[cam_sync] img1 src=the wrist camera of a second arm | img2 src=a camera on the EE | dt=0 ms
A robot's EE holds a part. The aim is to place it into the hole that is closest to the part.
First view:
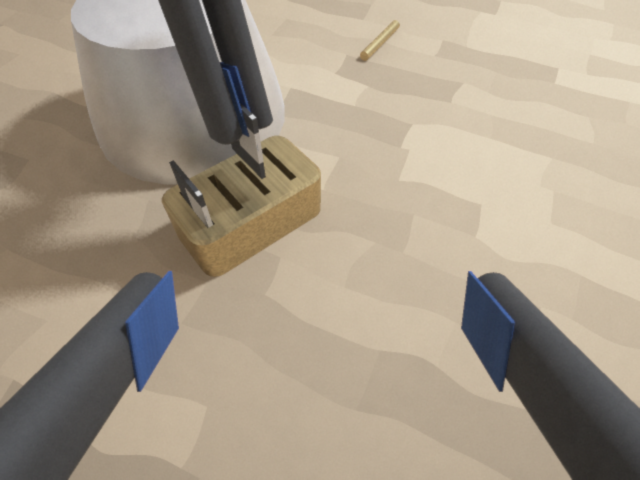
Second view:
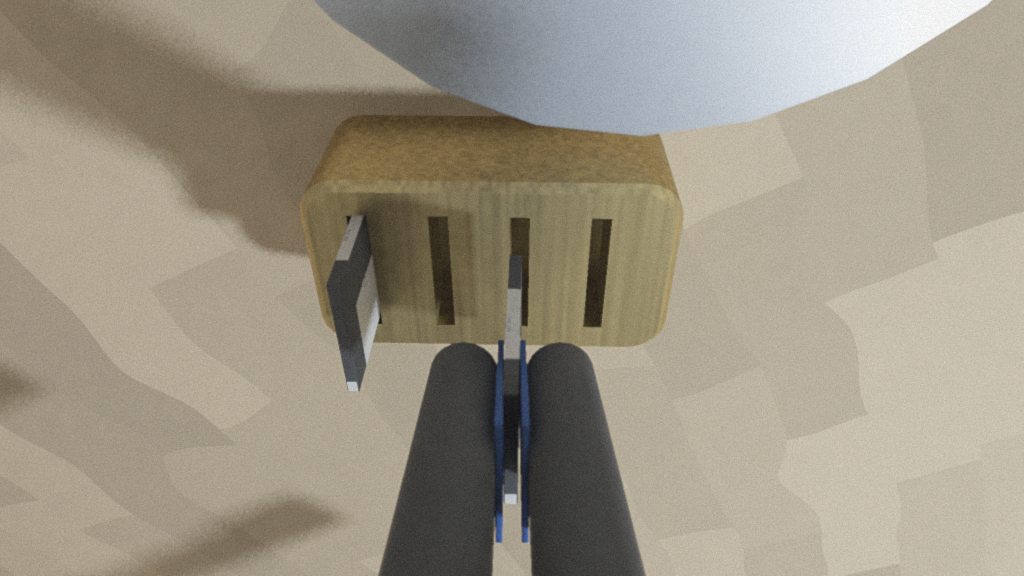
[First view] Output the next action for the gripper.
It's lined up and straight, so push it straight in.
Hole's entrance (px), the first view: (252, 177)
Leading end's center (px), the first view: (248, 163)
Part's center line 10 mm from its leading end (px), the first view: (245, 146)
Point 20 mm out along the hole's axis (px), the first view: (245, 144)
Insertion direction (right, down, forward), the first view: [0.00, 0.57, 0.82]
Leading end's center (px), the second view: (515, 309)
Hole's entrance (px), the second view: (519, 275)
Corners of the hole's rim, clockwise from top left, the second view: (509, 217), (529, 217), (528, 326), (509, 325)
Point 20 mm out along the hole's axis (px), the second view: (517, 348)
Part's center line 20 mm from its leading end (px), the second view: (512, 391)
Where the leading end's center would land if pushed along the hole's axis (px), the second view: (516, 276)
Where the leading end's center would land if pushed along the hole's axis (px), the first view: (251, 178)

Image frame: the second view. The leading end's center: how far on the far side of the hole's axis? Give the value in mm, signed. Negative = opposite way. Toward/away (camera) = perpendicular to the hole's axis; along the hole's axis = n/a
0.3

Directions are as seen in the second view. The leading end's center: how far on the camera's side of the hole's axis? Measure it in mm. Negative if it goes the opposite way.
-0.3
